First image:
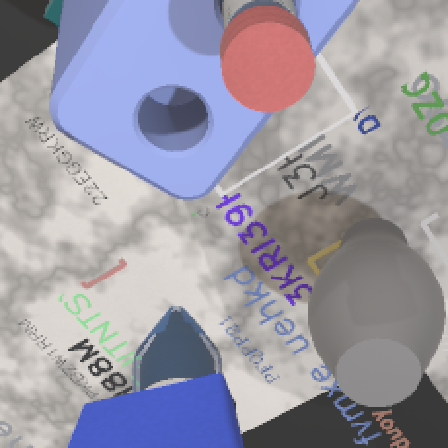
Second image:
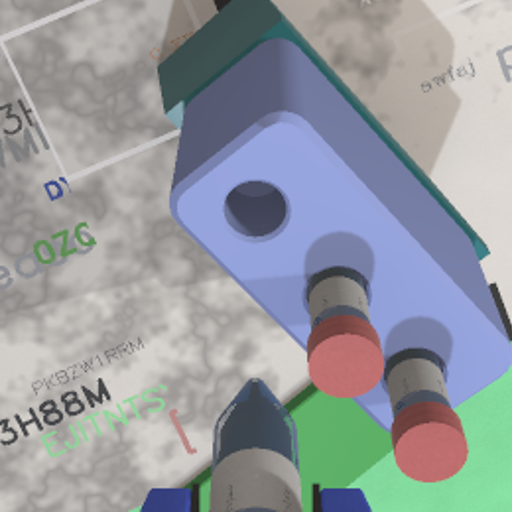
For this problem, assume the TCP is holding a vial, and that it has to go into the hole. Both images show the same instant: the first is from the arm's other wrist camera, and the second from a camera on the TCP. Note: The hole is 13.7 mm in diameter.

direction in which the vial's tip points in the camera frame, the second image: [0.00, -0.33, 0.94]
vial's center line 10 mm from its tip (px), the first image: [177, 356]
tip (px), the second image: [255, 386]
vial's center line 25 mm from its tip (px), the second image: [255, 501]
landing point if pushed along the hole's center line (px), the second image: [255, 209]
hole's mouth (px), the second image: [255, 211]
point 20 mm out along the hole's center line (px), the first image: [175, 177]
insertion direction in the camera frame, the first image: [-0.11, -0.71, 0.70]
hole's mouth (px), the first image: [173, 122]

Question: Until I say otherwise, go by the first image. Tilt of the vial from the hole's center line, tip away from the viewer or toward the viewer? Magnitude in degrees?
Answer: away, 0.2°
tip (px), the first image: [176, 313]

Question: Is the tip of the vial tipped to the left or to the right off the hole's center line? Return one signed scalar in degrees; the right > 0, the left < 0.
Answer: 0.0
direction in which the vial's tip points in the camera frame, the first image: [-0.11, -0.71, 0.70]
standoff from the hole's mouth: 59 mm
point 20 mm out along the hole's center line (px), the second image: [254, 260]
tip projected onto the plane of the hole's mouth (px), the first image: [171, 122]
